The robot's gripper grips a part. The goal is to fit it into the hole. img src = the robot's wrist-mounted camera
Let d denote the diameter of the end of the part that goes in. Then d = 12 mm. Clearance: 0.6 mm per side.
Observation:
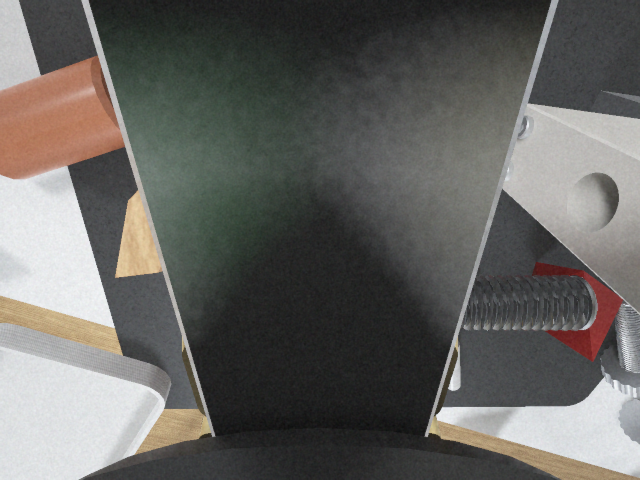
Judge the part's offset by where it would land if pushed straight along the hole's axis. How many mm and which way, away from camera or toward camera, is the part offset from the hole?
2 mm toward the camera.

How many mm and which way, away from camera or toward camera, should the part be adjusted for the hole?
2 mm away from the camera.

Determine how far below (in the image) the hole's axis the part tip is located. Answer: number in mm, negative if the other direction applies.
22

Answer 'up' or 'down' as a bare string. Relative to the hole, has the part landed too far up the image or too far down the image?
down

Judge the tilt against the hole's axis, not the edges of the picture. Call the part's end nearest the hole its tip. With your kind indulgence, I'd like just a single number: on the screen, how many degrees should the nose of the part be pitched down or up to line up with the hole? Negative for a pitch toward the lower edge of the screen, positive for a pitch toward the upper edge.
-5°

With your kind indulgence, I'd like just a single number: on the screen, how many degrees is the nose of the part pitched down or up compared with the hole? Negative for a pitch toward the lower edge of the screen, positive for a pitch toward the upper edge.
+5°

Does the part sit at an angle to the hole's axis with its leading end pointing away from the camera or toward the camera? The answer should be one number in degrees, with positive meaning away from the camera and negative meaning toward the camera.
-8
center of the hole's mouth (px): (590, 202)
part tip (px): (578, 302)
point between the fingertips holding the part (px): (319, 280)
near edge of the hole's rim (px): (618, 200)
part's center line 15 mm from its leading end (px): (508, 302)
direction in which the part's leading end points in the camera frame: [1.00, 0.00, 0.00]
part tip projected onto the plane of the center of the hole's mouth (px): (589, 303)
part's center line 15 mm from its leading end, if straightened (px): (514, 298)
